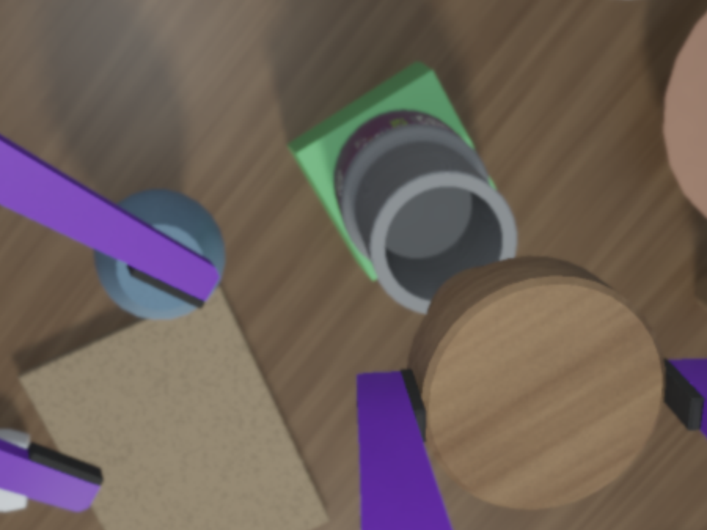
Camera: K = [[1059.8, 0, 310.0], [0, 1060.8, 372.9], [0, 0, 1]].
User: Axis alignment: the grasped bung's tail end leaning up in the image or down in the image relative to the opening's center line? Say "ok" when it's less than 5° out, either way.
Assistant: ok

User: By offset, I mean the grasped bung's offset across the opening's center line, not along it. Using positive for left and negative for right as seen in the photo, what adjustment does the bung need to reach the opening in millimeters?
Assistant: -2 mm

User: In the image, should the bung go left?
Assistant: No

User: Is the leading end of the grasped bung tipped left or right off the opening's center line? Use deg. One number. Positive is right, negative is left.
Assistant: -3

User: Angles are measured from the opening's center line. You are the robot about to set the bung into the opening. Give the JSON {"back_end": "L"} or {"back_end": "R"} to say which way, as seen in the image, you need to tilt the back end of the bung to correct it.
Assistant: {"back_end": "L"}

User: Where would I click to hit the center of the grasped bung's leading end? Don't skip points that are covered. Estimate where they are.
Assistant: (482, 322)

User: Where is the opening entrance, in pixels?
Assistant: (443, 245)

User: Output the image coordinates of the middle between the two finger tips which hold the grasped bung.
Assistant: (532, 377)

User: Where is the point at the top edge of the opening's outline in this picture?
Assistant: (446, 186)

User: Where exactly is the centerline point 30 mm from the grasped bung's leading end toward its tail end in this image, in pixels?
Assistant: (528, 378)

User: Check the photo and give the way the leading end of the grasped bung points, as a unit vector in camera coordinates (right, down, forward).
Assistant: [-0.10, -0.34, 0.93]

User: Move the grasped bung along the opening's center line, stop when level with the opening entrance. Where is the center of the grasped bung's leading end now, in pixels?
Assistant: (435, 246)
